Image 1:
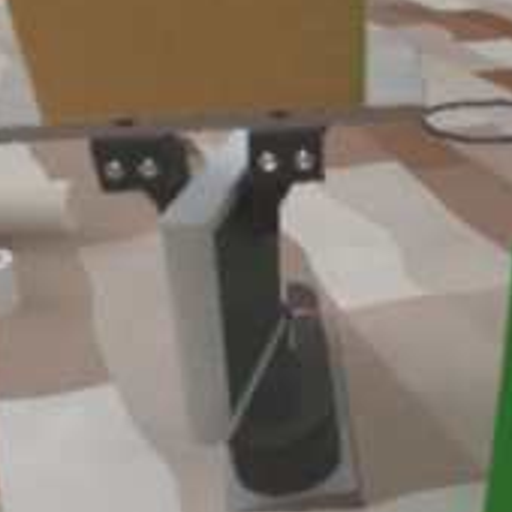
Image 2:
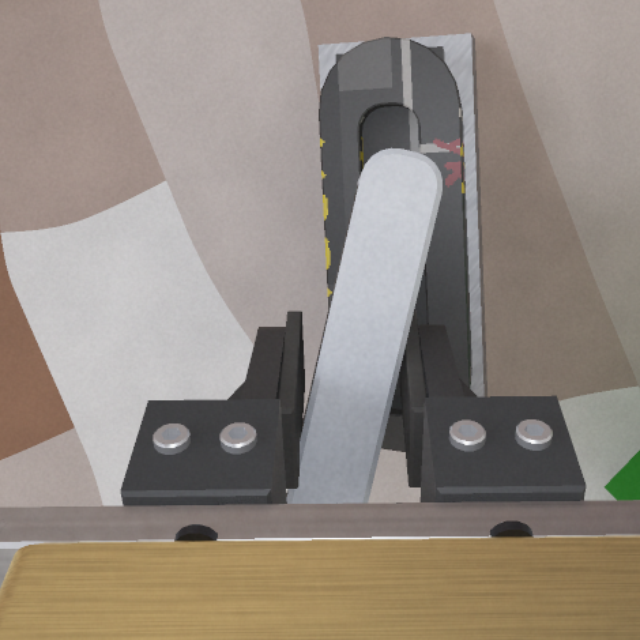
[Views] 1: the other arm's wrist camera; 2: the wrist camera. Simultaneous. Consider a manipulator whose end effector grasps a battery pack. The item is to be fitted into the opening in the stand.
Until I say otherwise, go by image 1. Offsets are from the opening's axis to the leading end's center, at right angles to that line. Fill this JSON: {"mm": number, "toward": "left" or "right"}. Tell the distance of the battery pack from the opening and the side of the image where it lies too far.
{"mm": 10, "toward": "left"}
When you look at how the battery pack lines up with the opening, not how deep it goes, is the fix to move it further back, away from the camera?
Yes
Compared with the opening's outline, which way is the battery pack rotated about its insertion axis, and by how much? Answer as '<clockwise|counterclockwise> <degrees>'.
clockwise 16
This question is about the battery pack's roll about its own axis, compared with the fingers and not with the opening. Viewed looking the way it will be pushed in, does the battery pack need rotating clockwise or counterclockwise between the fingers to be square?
counterclockwise
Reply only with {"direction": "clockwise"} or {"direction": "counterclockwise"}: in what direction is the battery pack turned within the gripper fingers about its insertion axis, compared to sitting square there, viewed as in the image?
{"direction": "clockwise"}
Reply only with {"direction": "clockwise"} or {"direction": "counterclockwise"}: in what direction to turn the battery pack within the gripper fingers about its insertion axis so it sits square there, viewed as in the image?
{"direction": "counterclockwise"}
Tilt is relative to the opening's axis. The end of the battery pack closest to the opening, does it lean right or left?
It leans left.
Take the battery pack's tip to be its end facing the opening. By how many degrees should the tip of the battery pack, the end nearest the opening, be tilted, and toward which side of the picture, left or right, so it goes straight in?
9° to the right
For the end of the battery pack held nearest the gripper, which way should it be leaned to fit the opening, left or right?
left
